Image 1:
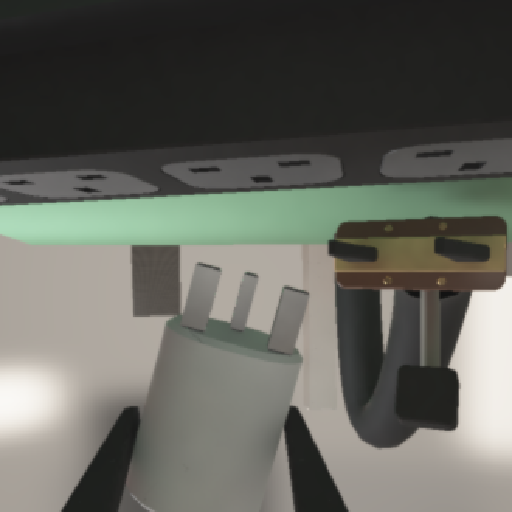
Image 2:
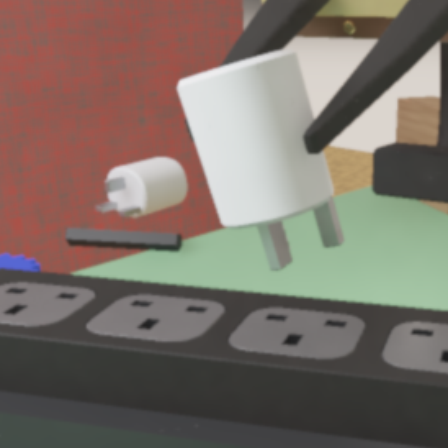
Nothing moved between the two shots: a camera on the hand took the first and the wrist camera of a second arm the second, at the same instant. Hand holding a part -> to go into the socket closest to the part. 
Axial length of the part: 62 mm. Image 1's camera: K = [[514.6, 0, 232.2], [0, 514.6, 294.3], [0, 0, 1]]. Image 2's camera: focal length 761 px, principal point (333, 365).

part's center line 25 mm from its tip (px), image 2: (271, 185)
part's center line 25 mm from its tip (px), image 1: (227, 365)
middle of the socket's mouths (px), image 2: (298, 330)
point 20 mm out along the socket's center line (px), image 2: (298, 276)
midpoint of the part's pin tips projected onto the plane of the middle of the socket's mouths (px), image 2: (294, 330)
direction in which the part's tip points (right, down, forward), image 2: [0.26, 0.89, 0.36]
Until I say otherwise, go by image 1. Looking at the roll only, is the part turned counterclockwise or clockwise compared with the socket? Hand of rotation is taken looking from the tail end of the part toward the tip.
clockwise
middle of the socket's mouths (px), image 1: (256, 174)
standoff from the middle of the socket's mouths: 26.0 mm
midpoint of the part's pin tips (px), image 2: (293, 258)
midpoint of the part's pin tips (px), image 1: (252, 274)
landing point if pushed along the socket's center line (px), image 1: (250, 174)
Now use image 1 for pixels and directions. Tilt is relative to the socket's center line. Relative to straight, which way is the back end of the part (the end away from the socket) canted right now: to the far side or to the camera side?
Far side
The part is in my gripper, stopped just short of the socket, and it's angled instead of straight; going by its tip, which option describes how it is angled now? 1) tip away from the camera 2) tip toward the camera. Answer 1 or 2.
2
